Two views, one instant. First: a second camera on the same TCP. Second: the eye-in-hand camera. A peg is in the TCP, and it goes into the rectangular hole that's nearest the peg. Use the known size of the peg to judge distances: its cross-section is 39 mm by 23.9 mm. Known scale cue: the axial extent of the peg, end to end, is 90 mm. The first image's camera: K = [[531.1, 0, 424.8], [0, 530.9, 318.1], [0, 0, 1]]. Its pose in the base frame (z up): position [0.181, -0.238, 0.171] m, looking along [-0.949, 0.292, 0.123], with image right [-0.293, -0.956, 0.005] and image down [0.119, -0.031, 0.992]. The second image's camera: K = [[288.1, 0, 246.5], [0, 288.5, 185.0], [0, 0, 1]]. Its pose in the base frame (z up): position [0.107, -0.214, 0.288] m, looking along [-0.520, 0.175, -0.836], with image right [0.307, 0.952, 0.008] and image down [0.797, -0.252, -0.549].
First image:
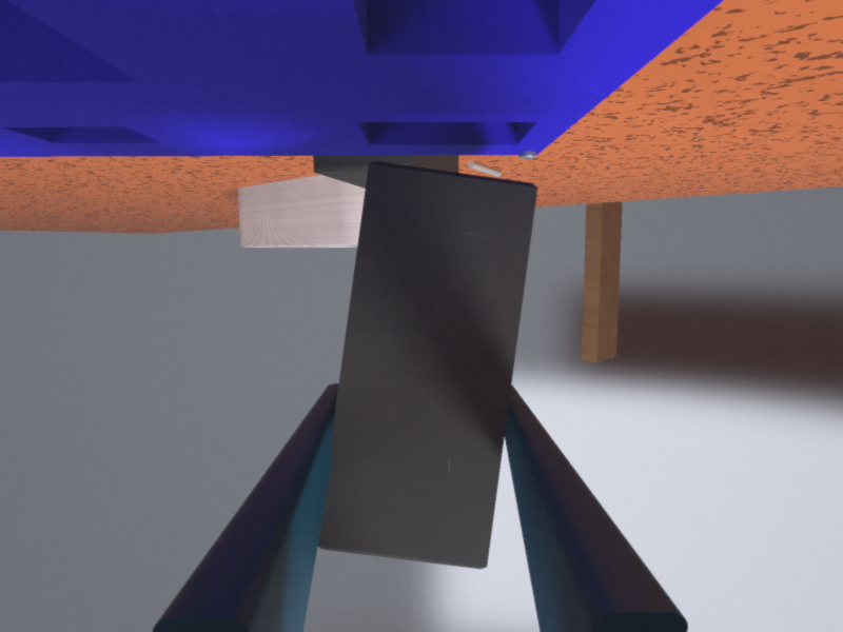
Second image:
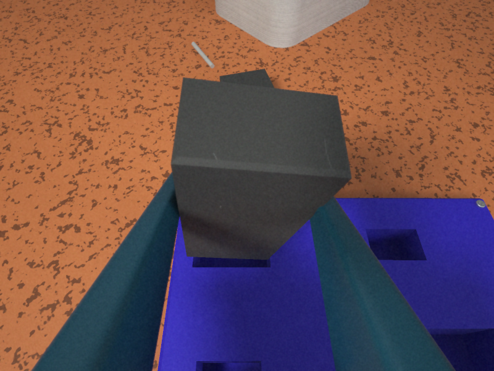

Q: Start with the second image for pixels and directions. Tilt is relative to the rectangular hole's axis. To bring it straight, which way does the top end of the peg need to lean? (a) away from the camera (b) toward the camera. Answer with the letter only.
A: a
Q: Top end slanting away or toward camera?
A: toward
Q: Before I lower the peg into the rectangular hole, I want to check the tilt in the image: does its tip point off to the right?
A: No
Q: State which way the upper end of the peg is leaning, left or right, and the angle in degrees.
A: Right, 7 degrees
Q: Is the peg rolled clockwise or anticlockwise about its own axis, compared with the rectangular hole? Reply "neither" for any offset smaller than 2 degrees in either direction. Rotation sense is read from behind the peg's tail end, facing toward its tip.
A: neither
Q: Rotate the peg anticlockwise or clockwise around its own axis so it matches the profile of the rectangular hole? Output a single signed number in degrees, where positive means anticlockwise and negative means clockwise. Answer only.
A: 0
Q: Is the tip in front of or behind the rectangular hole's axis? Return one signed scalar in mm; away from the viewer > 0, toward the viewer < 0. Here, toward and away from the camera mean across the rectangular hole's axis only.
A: 0.3
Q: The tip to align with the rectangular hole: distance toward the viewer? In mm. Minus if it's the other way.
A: 0.3
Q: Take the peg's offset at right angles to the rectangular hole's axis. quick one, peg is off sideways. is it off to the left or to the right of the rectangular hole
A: to the left
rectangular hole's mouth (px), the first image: (445, 134)
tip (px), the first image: (450, 183)
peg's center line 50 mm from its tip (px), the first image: (424, 381)
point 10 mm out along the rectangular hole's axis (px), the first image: (445, 175)
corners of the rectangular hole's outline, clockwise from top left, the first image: (358, 122), (537, 121), (517, 144), (368, 145)
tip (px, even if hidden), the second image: (228, 234)
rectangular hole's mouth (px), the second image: (232, 244)
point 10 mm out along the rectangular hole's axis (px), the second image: (231, 236)
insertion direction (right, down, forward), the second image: [-0.01, 0.55, 0.84]
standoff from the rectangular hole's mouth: 11.9 mm
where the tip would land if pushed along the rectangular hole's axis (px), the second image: (229, 243)
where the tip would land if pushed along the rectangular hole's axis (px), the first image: (450, 134)
